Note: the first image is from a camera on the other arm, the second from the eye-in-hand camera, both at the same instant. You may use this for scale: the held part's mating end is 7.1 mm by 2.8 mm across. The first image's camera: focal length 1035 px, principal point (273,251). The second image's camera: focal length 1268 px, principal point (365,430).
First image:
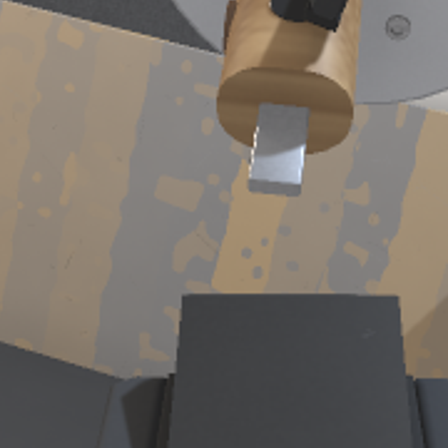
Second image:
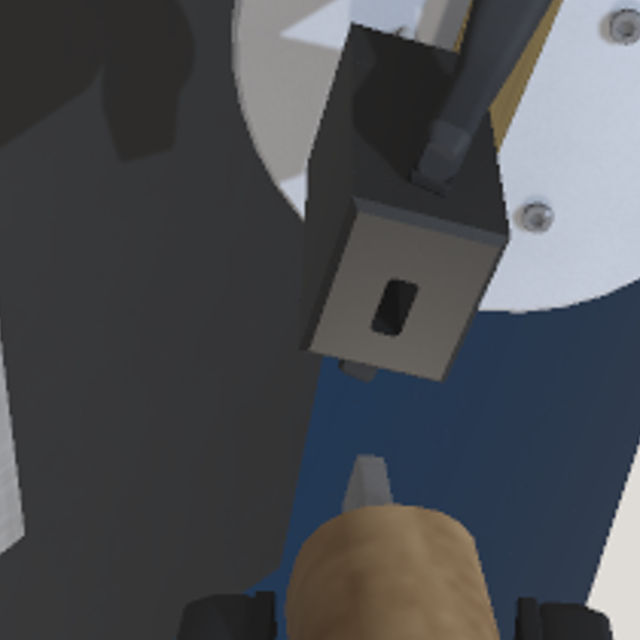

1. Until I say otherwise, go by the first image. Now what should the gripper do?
Tilt the held part's rear end 5.0° left and 5.0° away from the camera, pivoting on its leading end. Twist it 3.5° clockwise, as seen from its rear end. Move the held part 1 mm right and 4 mm towards the camera. Then guide it straight in.
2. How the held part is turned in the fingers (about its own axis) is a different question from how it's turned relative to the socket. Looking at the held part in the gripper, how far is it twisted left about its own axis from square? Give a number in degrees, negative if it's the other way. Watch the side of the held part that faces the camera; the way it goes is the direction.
13.3
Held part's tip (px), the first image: (274,188)
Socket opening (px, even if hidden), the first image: (279,344)
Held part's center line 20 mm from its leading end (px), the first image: (288,83)
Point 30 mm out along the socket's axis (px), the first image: (281,161)
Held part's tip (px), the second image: (362,481)
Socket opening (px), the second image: (394,308)
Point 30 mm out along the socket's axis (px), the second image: (402,491)
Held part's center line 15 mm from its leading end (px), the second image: (381,590)
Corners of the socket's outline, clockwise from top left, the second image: (389,277), (420,284), (398,338), (368,330)
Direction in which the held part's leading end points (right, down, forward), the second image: [-0.12, -0.63, 0.77]
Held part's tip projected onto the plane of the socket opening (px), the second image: (360,306)
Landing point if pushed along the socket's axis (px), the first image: (271,364)
